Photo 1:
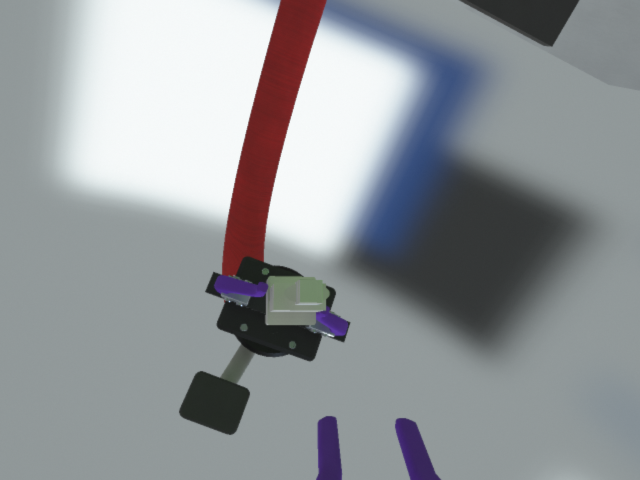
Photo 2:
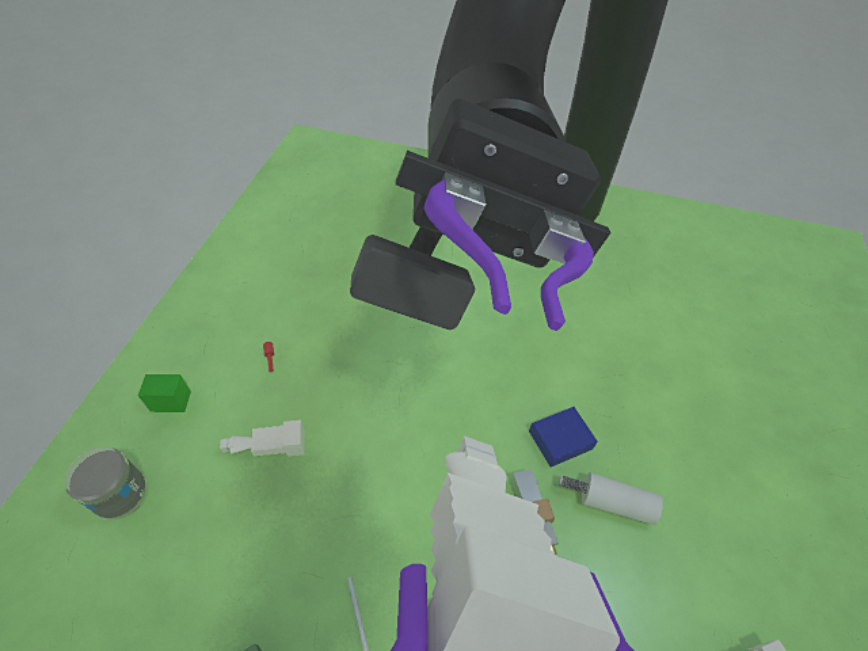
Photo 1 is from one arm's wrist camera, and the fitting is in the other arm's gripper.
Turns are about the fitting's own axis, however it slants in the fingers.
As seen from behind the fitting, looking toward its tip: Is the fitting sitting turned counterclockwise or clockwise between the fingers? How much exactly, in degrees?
Clockwise, 19.5°

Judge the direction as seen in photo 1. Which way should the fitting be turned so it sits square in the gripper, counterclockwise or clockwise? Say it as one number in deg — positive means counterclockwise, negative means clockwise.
-19.5

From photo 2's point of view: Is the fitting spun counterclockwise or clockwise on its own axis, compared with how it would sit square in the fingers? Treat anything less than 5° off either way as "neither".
Clockwise
